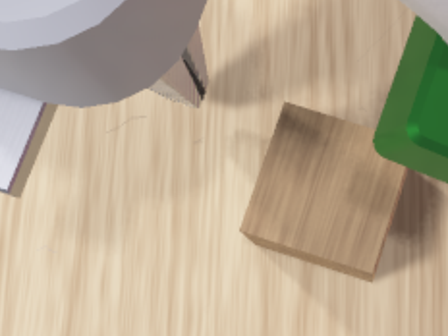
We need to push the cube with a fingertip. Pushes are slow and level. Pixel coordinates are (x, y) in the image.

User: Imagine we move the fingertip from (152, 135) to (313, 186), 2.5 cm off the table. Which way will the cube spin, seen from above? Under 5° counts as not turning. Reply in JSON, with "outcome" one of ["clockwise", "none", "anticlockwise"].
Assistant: {"outcome": "none"}

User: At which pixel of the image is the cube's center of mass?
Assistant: (330, 195)

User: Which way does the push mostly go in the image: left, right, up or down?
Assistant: right
